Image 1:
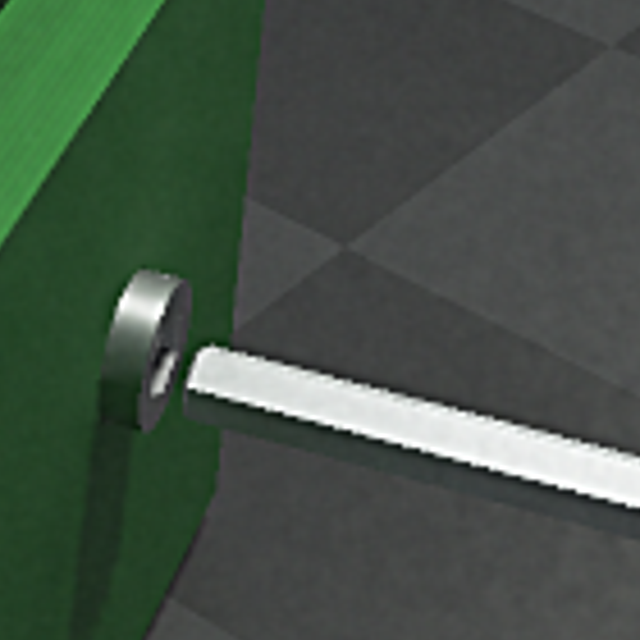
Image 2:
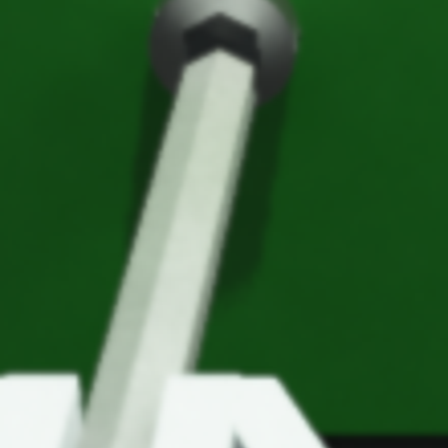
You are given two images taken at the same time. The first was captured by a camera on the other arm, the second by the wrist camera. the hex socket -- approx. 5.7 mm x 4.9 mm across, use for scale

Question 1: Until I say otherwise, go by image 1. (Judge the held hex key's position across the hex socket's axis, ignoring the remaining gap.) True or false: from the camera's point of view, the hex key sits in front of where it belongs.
False
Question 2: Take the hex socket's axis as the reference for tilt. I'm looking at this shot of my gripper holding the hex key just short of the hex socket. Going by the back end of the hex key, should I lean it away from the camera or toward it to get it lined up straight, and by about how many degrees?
Away from the camera, 2°
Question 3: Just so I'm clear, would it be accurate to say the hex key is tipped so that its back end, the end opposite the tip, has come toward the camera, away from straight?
Yes
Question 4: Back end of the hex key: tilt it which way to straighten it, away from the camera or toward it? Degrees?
Away from the camera, 2°
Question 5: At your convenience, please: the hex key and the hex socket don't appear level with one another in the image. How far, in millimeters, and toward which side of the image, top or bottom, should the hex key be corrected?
Toward the top, 1.0 mm
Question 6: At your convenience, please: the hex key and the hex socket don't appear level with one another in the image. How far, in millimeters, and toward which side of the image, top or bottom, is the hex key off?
Toward the bottom, 1.0 mm
